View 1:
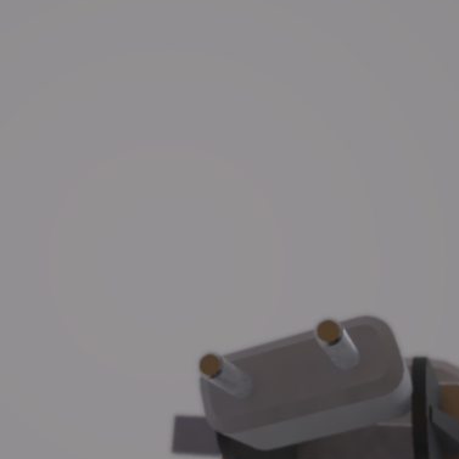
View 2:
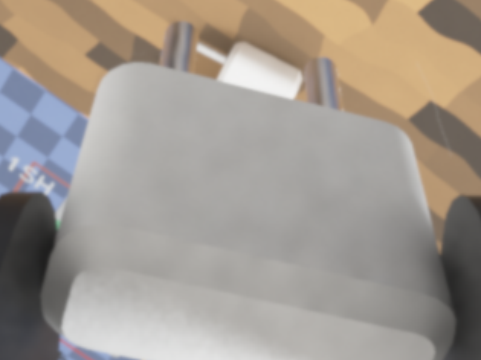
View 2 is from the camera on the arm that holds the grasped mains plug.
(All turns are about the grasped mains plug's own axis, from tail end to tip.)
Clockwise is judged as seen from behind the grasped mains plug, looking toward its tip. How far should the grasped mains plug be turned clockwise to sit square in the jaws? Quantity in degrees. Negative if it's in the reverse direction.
-16
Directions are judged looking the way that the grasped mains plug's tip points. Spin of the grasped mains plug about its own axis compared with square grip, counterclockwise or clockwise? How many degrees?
Clockwise, 16°
